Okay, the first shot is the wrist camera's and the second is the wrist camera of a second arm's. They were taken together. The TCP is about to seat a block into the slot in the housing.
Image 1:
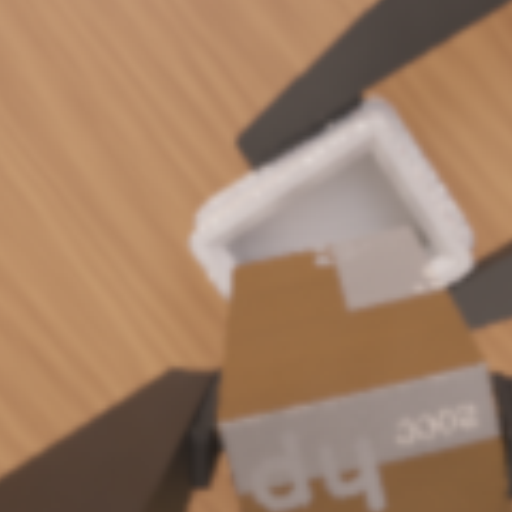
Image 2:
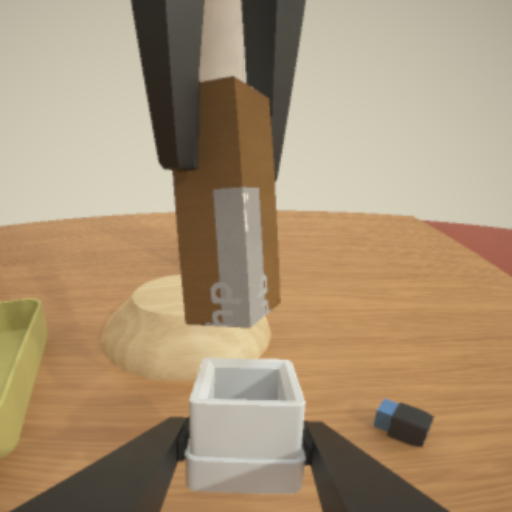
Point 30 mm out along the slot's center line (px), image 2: [250, 274]
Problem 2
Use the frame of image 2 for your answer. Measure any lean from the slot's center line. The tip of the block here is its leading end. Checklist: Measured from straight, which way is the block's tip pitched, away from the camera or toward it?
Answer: The tip is pitched 3° away from the camera.
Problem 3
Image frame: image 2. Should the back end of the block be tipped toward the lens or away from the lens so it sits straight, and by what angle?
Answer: Away from the lens, 3°
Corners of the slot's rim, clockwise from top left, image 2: [214, 361], [279, 363], [287, 397], [206, 395]
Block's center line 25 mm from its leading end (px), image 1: [345, 359]
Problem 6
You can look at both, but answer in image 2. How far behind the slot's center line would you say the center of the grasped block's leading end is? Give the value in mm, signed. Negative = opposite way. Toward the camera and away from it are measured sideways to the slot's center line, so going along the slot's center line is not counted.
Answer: 1.1
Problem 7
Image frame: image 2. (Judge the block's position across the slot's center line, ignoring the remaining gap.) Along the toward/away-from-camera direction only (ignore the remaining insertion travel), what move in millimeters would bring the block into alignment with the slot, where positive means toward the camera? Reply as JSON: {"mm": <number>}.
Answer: {"mm": 1.1}
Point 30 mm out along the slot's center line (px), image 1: [323, 299]
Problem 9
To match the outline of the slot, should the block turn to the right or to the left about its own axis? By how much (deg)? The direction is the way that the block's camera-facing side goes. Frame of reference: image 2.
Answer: 21 degrees right
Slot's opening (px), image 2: [247, 377]
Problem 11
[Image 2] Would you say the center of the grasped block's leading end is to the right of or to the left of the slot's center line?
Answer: Left
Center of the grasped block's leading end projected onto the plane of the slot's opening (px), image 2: [234, 376]
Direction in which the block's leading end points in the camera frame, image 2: [0.07, 0.95, 0.31]
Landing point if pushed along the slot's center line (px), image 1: [337, 275]
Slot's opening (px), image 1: [330, 253]
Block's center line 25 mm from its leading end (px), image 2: [230, 224]
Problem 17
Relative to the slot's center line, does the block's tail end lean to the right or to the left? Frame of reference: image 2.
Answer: Left
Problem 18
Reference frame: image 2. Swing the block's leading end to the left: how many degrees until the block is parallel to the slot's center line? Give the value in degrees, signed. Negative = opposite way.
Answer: 4
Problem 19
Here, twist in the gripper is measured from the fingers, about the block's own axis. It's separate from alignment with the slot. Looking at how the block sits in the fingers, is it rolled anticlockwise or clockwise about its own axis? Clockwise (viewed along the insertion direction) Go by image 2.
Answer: Anticlockwise
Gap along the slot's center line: 18.8 mm
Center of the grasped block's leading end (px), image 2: [236, 313]
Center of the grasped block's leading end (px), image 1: [333, 304]
